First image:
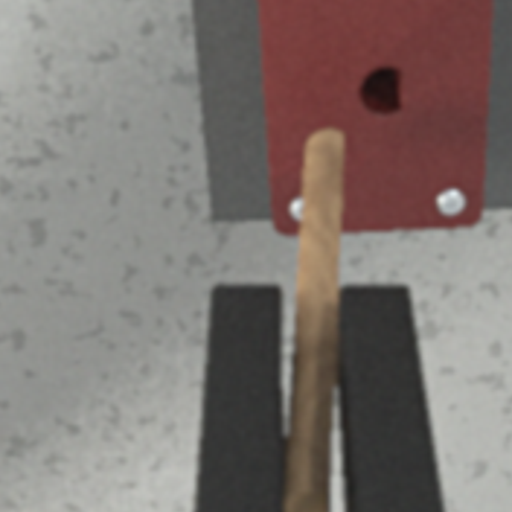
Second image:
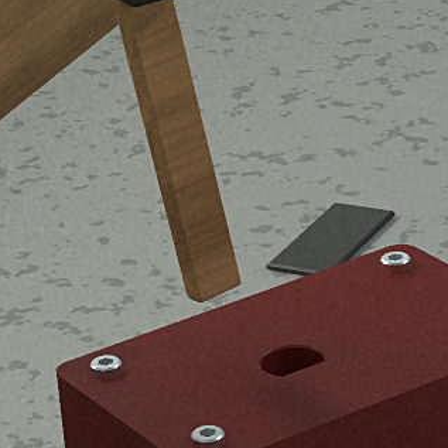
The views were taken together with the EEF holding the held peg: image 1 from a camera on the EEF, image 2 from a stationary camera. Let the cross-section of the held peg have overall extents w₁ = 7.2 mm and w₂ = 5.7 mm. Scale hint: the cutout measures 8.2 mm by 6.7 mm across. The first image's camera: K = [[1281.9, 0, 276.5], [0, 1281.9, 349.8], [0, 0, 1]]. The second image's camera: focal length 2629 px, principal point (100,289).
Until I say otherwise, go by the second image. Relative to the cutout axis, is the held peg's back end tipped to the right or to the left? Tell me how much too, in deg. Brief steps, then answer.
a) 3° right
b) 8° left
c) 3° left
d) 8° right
Tip at (214,289)
30 mm back along its center line: (162,78)
If it were straight, that would be at (196,71)
The difference has a component of 34.6 px to the left
At about 8.12 px/mm, that's 34.6 / 8.12 = 4.3 mm
Its back end leans asin(4.3 / 30) = 8° that way, so its tip points to the right
=> b
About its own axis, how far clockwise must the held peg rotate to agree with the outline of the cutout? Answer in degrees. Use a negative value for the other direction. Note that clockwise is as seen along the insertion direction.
-3
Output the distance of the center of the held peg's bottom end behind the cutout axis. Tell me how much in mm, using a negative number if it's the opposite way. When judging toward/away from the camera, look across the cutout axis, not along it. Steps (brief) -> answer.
The second image: tip at (214,289), cutout at (292,360)
The first image: tip at (329,148), cutout at (386,92)
Let g be the gap along the axis, d the offset away from the second image's camera, and s the offset to the right in the second image
s ≈ -9.3 mm
In the second image it looks 9.7 mm out along the axis: 0.89 g + 0.47 d + 0.01 s = 9.7
In the first image it looks 6.8 mm out along the axis: 0.41 g - 0.59 d - 0.69 s = 6.8
Solving: g = 8.3 mm, d = 5.1 mm
=> 5.1
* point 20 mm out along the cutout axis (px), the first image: (395,149)
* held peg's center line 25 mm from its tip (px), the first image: (324,249)
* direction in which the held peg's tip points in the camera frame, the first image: [0.06, -0.68, 0.73]
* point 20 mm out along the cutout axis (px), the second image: (282,218)
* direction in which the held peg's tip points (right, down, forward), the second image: [0.23, 0.87, 0.44]
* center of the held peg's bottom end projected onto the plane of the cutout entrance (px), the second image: (219,347)
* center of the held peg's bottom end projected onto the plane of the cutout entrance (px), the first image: (327,125)
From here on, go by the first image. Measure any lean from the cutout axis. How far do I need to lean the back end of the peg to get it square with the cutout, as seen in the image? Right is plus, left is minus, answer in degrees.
4°
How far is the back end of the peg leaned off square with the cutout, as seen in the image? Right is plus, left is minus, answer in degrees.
-4°
